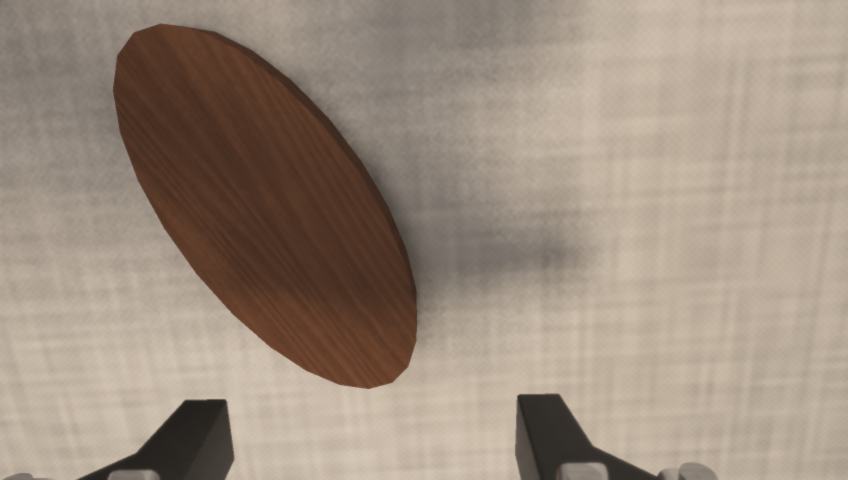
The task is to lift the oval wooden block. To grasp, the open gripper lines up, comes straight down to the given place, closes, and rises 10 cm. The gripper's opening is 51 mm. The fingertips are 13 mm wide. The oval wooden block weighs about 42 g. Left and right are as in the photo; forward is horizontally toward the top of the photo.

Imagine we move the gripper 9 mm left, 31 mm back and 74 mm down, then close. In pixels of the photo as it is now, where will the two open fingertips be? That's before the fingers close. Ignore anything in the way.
[285, 372] and [447, 370]

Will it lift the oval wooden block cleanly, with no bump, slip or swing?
No.
